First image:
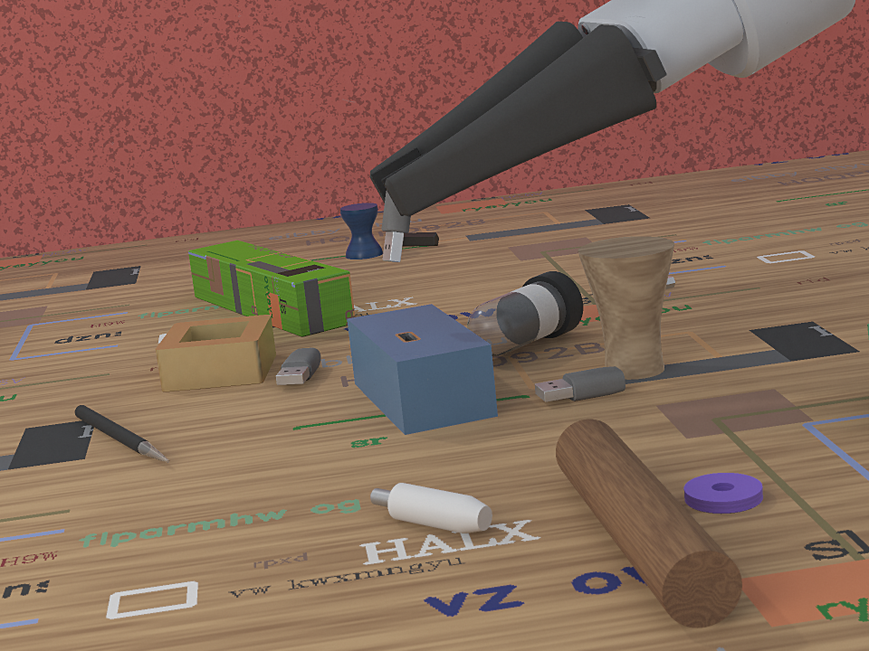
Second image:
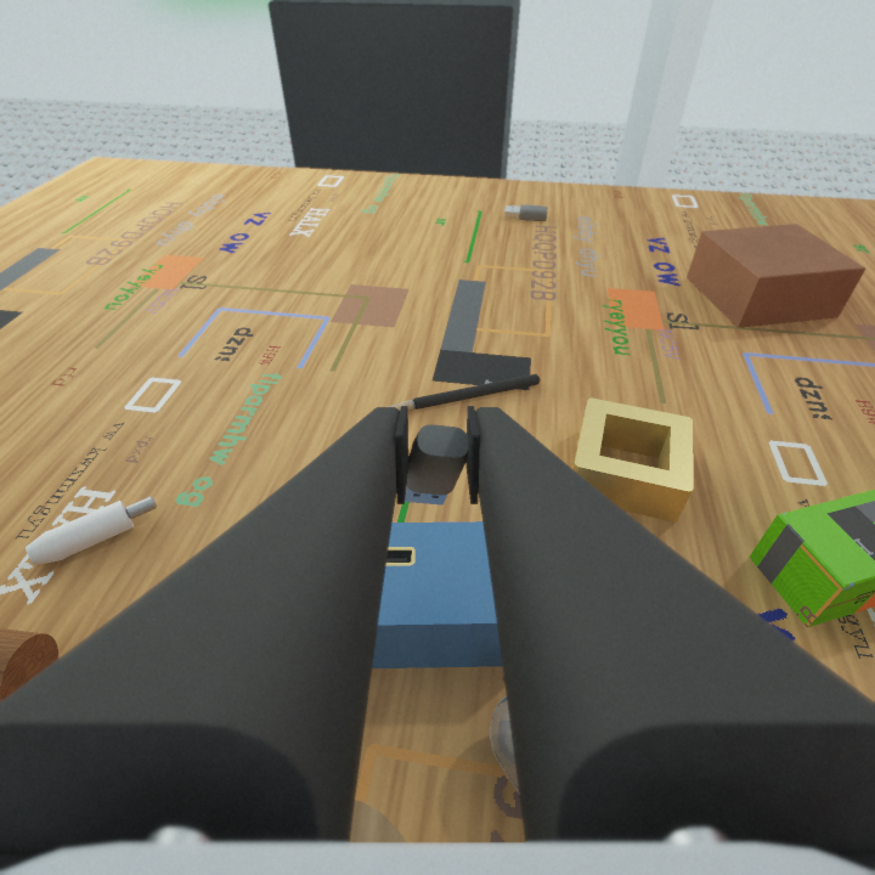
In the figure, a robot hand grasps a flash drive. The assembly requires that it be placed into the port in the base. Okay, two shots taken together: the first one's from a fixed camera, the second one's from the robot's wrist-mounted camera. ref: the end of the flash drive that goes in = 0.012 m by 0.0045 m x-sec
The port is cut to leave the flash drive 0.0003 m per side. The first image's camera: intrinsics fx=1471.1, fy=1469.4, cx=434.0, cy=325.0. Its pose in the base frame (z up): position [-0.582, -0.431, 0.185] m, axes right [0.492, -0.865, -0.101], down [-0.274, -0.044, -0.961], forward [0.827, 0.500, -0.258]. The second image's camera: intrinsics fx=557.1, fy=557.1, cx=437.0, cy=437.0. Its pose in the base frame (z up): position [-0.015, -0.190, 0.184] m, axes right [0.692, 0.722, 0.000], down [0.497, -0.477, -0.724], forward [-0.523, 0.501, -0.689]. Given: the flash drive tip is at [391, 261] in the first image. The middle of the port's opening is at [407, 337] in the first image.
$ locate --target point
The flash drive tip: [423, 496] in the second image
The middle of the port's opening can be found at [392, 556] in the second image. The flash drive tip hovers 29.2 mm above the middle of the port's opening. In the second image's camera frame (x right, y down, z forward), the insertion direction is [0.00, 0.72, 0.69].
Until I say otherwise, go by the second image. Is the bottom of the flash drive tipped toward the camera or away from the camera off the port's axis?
away

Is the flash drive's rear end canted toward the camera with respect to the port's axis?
yes

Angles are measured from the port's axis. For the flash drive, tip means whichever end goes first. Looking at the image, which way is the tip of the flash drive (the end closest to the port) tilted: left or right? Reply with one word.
left

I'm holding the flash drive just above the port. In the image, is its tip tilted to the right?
No

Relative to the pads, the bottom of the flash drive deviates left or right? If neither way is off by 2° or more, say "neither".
left

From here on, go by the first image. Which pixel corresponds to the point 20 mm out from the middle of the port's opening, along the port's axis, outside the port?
[402, 288]

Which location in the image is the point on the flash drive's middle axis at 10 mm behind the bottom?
[394, 236]

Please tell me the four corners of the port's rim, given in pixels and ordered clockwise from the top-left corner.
[397, 334], [409, 332], [418, 339], [406, 341]

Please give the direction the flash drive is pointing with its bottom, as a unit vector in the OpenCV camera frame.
[-0.12, 0.99, 0.02]

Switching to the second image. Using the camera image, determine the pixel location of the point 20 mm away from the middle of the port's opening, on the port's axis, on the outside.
[388, 518]

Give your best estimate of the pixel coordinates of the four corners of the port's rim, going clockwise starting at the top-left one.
[374, 550], [411, 549], [411, 562], [373, 563]

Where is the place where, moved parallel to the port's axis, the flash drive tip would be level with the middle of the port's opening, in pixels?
[424, 554]

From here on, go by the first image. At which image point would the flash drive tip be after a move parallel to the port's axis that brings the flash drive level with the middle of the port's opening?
[399, 331]
